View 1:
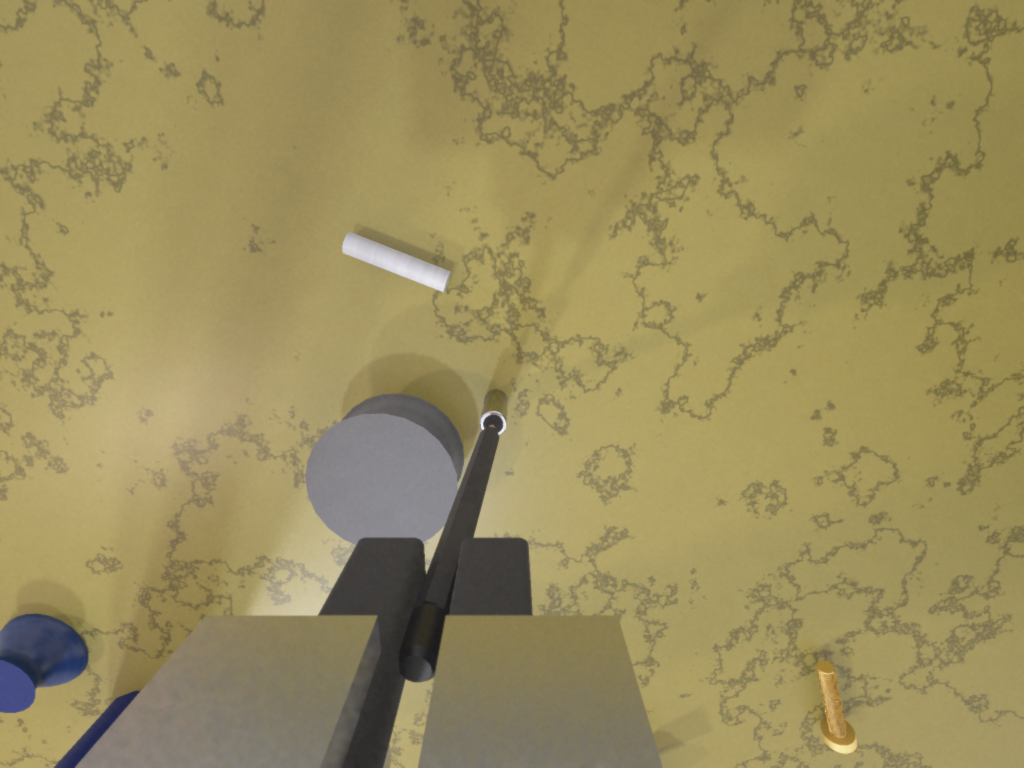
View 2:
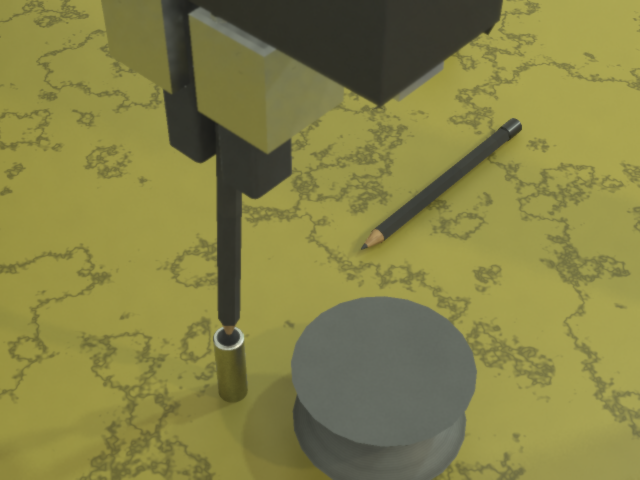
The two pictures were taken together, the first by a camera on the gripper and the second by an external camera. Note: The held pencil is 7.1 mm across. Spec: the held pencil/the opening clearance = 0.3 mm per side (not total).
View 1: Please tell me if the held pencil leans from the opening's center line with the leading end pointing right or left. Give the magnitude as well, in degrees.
Right, 4.2°
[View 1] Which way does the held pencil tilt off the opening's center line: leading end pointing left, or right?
Right
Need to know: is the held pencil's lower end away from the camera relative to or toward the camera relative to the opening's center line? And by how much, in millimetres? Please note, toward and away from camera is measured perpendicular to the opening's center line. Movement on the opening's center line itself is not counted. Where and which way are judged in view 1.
Away, 0.2 mm
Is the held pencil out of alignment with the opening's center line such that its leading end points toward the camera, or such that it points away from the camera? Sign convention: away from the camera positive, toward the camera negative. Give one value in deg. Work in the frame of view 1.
-0.8
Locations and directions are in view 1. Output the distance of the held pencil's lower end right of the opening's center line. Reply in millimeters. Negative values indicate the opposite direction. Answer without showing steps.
0.0
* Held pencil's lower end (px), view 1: (493, 424)
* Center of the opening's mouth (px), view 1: (493, 424)
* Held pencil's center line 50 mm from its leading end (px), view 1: (471, 491)
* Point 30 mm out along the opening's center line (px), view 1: (489, 458)
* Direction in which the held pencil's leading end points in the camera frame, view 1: [0.07, -0.27, 0.96]
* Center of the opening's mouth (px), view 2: (228, 336)
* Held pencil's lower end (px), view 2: (228, 336)
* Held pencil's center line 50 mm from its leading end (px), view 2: (229, 235)
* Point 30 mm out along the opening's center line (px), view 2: (223, 275)
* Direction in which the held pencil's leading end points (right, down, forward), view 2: [-0.07, 0.66, 0.75]
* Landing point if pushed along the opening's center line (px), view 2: (228, 336)
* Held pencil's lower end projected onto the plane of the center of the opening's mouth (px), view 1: (493, 424)
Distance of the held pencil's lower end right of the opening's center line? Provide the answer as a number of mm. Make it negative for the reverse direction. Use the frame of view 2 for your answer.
0.2
